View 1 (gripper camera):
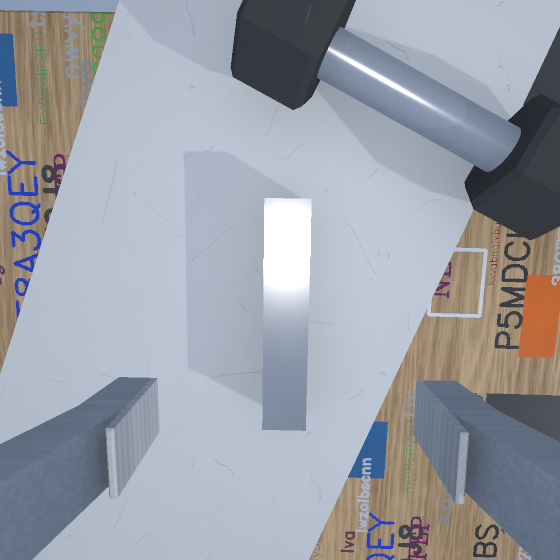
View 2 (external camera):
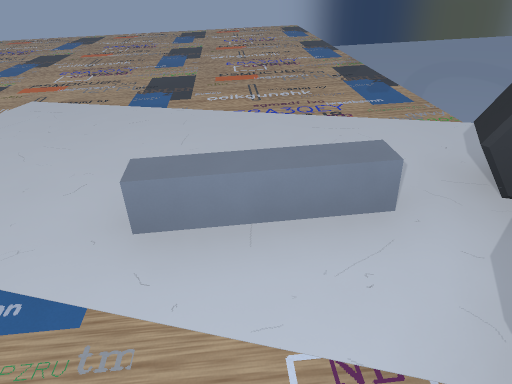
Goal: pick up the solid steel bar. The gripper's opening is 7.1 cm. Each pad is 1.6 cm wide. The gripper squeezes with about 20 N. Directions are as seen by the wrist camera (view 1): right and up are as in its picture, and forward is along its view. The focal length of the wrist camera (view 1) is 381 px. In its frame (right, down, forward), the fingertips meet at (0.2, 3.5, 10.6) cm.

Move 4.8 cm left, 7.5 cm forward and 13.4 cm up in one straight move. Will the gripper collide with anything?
Yes.

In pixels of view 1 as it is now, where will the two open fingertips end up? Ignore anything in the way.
(108, 70) and (257, 70)

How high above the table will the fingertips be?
3.9 cm
